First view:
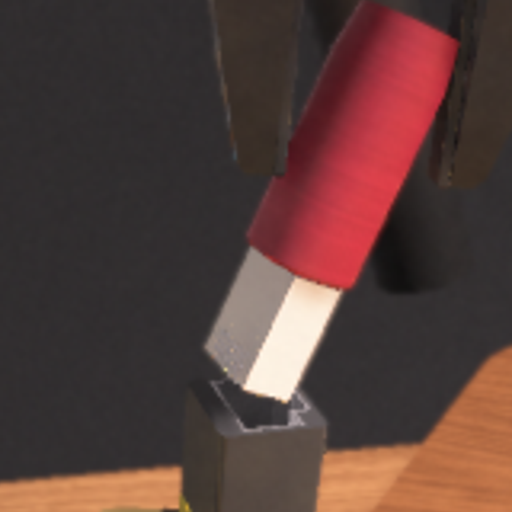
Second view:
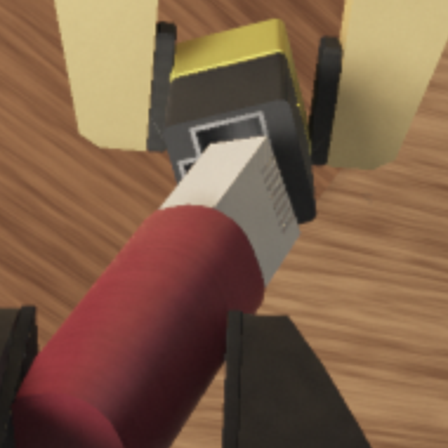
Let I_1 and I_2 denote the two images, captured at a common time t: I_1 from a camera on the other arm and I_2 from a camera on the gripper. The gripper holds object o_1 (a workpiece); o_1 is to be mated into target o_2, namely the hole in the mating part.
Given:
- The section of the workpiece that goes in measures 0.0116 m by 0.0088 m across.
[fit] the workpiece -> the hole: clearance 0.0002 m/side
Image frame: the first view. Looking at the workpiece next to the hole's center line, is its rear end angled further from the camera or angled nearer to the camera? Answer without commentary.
Further

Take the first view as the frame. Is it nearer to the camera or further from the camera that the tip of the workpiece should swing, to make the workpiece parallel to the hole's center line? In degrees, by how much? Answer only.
Further, 12 deg

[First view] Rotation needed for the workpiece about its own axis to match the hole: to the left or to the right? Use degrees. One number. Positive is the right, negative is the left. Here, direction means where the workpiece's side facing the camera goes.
-4

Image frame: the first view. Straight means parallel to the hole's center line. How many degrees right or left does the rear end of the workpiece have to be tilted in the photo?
19° left.

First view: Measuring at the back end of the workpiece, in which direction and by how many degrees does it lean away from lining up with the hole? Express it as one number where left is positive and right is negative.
-19°
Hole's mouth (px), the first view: (255, 402)
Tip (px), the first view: (244, 375)
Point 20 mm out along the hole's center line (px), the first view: (270, 251)
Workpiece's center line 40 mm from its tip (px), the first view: (390, 65)
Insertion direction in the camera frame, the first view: [-0.07, 0.88, 0.47]
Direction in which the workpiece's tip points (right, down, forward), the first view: [-0.41, 0.87, 0.27]
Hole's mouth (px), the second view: (240, 174)
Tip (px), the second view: (256, 187)
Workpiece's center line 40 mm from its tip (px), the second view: (95, 414)
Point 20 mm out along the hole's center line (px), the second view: (239, 253)
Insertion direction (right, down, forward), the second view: [0.03, -0.46, 0.89]
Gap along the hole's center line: 0.37 cm
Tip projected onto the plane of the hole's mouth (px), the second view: (256, 174)
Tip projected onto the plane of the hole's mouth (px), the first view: (242, 402)

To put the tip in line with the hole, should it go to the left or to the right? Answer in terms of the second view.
Left

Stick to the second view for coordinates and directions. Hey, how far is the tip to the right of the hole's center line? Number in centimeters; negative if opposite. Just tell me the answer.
0.17
